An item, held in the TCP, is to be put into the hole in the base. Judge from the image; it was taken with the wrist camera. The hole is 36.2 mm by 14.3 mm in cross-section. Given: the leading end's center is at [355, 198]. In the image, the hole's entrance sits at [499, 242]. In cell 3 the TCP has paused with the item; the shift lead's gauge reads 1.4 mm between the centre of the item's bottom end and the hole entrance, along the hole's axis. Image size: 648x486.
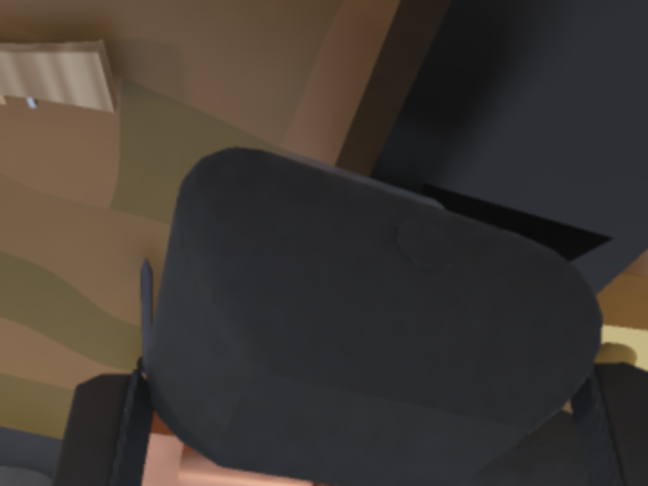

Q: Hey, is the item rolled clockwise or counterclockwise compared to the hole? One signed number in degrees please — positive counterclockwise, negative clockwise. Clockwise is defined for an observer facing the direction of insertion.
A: -2
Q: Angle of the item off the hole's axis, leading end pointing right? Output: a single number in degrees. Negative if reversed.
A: -1
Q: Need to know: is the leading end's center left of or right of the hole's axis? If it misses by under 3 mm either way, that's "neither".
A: left
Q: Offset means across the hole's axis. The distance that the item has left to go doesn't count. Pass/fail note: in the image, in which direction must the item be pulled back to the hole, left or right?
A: Right
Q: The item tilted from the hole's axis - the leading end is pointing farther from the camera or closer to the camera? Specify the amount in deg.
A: 2° farther
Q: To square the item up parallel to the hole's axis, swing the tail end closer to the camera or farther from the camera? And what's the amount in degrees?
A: 2° farther
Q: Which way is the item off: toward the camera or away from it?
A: Toward the camera, 16.1 mm.
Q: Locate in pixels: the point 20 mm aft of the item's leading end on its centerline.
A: [358, 294]
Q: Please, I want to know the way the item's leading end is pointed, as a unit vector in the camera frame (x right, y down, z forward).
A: [0.00, -0.84, 0.54]
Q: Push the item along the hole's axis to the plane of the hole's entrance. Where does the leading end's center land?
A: [355, 192]
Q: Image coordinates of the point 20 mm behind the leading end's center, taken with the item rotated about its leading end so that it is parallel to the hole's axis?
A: [357, 298]
